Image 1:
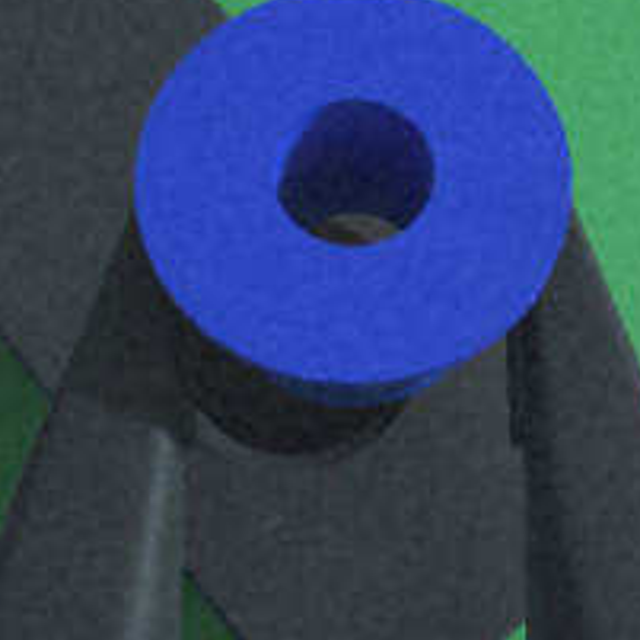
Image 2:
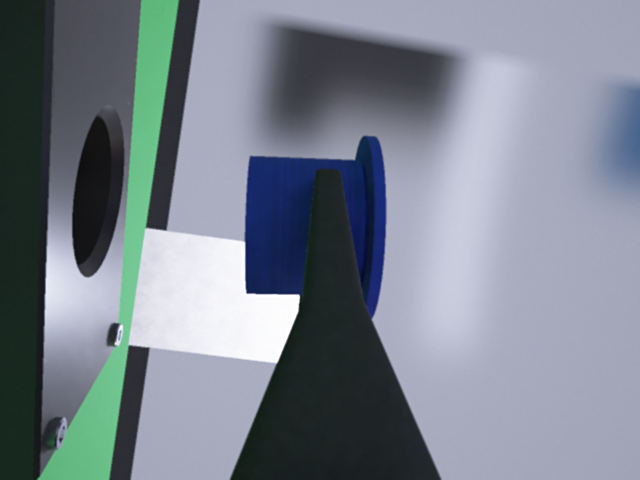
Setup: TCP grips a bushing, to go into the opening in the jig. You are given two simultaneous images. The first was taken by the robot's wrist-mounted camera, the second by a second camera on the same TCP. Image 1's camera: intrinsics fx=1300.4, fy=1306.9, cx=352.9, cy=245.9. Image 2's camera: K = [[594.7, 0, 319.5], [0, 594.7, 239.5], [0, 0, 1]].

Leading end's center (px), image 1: [353, 275]
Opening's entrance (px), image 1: [291, 338]
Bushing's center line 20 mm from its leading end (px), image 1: [353, 188]
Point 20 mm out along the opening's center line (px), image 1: [296, 292]
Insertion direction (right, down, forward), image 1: [-0.07, 0.30, 0.95]
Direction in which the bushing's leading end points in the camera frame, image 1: [0.00, 0.39, 0.92]
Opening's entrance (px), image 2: [101, 192]
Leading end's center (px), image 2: [248, 225]
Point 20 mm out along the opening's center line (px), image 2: [213, 208]
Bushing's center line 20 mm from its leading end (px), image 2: [352, 228]
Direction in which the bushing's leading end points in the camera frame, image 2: [-1.00, -0.03, -0.07]
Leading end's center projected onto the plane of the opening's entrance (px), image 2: [107, 205]
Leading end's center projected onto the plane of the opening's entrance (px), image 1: [337, 339]
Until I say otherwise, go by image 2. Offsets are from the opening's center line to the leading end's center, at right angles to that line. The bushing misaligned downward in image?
Yes
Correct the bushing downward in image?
No
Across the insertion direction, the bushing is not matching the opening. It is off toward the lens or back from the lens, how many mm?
Back from the lens, 4.9 mm.
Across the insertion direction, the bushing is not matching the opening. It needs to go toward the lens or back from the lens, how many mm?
Toward the lens, 4.9 mm.
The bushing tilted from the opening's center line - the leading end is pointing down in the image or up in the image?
Down
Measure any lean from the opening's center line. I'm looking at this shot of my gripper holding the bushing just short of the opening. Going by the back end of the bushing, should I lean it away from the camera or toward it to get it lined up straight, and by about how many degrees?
Away from the camera, 2°
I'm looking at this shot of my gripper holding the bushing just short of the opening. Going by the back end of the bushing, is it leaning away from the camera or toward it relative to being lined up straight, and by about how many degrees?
Toward the camera, 2°
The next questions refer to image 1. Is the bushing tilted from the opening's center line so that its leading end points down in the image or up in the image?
Down
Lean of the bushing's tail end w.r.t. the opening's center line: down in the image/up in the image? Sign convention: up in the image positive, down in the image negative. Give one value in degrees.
+5
